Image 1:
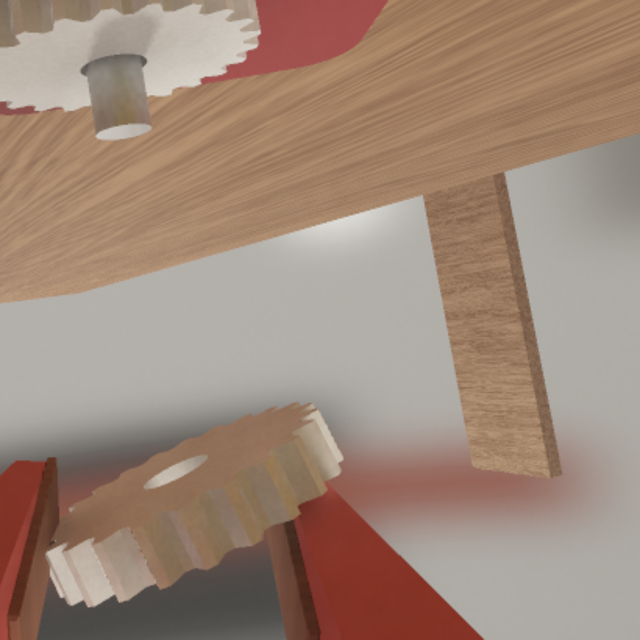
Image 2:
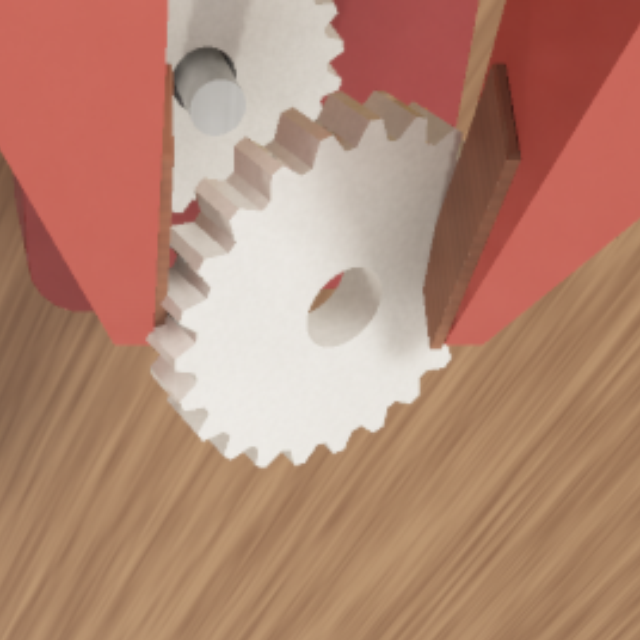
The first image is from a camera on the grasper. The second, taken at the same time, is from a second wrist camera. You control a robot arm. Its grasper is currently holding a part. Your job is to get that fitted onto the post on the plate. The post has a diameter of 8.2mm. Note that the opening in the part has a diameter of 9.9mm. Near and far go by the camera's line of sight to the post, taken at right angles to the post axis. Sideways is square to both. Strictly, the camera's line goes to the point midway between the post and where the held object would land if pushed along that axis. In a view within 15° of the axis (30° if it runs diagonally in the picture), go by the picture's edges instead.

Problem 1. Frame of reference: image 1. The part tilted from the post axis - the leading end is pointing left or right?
left

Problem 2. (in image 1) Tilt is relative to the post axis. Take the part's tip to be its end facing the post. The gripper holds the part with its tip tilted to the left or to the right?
The tip is tilted to the left.

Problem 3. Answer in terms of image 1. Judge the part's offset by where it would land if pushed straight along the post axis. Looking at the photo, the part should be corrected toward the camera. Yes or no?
No

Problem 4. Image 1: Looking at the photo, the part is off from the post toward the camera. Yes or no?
Yes
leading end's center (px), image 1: [175, 471]
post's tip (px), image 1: [123, 132]
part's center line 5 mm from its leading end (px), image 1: [191, 504]
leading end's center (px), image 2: [308, 277]
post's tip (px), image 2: [218, 108]
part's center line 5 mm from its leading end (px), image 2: [333, 298]
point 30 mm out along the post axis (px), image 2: [268, 208]
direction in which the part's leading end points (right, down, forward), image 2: [-0.46, -0.63, 0.63]
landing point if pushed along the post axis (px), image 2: [218, 100]
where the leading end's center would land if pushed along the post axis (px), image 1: [123, 130]
